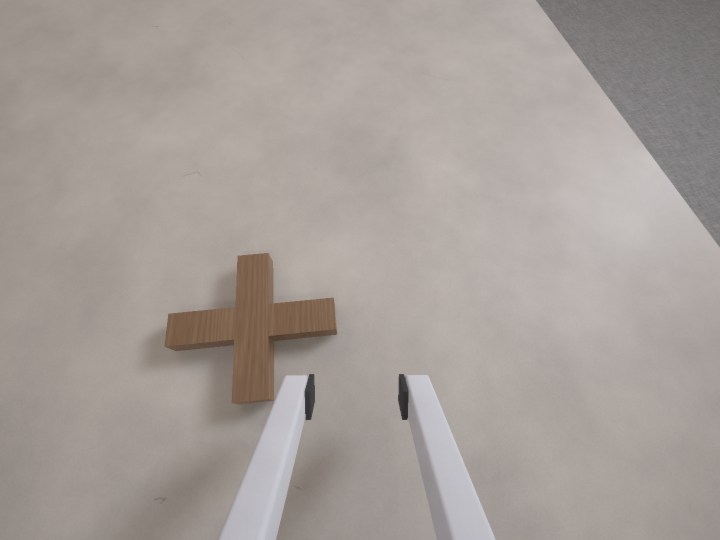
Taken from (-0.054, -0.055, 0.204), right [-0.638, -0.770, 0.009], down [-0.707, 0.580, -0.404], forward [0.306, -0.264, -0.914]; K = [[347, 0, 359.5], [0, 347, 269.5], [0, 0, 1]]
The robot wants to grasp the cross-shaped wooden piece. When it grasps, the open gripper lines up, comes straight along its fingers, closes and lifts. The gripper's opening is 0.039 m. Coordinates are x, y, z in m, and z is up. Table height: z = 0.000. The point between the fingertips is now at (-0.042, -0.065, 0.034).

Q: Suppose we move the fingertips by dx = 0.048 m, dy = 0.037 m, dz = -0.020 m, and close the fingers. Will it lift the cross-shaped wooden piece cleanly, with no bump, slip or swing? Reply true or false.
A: true

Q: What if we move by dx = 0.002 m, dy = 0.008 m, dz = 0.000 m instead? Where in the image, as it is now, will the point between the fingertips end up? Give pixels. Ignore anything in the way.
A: (339, 395)

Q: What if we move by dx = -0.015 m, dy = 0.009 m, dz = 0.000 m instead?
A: (362, 428)

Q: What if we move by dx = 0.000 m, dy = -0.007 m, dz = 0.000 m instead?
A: (368, 376)

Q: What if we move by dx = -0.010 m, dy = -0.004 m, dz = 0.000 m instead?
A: (376, 400)

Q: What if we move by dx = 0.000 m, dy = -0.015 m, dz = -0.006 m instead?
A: (380, 368)

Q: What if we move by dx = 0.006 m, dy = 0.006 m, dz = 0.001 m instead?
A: (338, 385)
